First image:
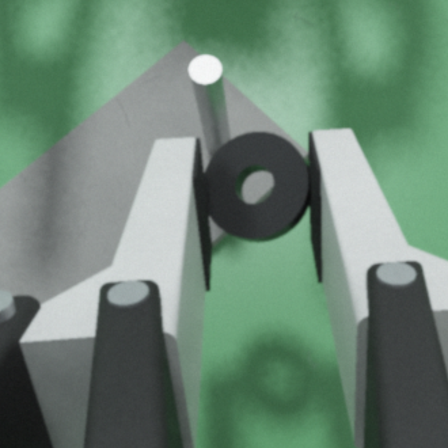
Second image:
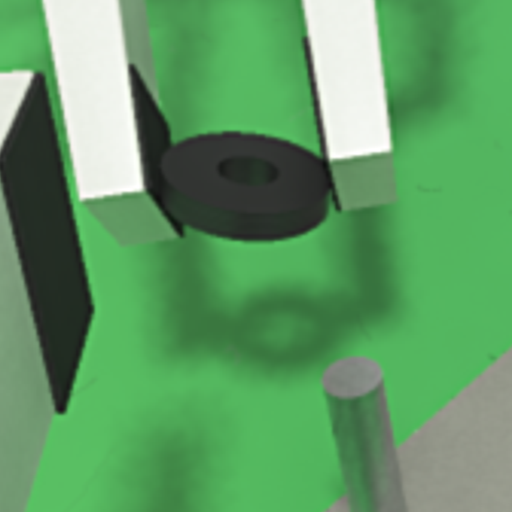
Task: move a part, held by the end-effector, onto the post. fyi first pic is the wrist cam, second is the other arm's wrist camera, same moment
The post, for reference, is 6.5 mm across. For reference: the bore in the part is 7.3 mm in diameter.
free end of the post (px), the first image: [205, 69]
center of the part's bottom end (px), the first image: [260, 189]
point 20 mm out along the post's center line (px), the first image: [194, 8]
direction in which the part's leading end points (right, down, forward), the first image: [0.21, 0.20, 0.96]
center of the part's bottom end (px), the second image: [245, 200]
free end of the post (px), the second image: [352, 376]
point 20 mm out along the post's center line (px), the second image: [322, 228]
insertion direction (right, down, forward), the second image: [0.06, 0.78, 0.62]
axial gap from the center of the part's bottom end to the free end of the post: 5 mm
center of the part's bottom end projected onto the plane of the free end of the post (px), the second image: [252, 231]
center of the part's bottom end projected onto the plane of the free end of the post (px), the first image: [261, 199]

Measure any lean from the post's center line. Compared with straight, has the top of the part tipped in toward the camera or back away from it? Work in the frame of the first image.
It has tipped 4 degrees in toward the camera.

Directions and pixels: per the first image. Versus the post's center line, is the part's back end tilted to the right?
no

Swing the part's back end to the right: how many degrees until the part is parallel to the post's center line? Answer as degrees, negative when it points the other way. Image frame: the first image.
16

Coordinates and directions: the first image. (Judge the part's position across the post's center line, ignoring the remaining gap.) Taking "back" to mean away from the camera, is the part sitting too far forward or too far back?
too far forward
